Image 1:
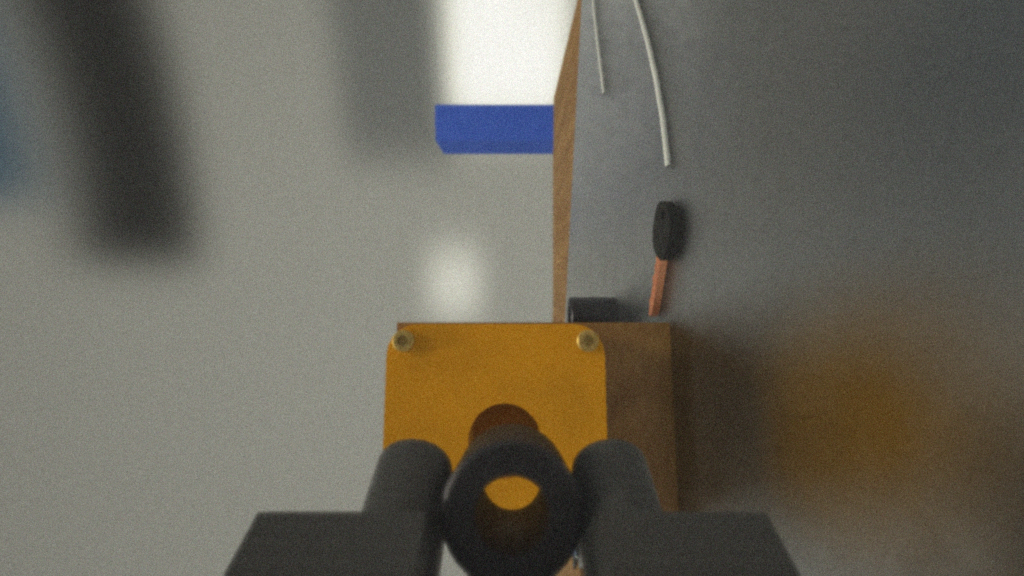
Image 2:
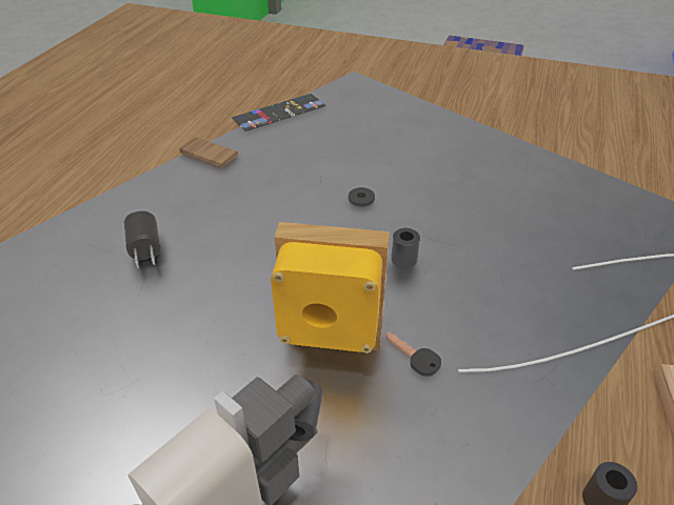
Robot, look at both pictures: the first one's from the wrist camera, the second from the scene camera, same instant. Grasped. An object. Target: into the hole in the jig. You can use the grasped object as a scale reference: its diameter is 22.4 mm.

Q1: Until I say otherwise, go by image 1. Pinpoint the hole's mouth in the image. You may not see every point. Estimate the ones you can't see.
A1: x=504, y=441
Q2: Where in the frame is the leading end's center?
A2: x=512, y=479
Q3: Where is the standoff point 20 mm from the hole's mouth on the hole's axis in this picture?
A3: x=503, y=451
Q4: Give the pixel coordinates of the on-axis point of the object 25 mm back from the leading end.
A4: x=512, y=514
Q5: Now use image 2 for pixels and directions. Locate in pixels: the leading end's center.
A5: x=303, y=390
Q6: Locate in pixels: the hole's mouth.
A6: x=319, y=315
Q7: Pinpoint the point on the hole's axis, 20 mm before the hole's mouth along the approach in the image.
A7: x=314, y=340
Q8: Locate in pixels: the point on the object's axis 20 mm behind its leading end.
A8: x=296, y=421
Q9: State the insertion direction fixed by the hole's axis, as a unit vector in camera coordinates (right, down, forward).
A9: [0.14, -0.67, 0.73]
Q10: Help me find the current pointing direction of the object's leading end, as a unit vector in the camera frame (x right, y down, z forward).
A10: [0.14, -0.67, 0.73]
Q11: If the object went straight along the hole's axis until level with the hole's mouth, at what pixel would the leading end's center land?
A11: x=319, y=318
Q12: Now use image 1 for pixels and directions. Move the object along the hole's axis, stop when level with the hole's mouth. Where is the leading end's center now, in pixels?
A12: x=512, y=441
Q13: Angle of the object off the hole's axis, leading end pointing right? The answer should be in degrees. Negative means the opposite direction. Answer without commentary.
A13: 0
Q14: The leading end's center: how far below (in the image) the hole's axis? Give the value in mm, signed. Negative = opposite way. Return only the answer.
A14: 0
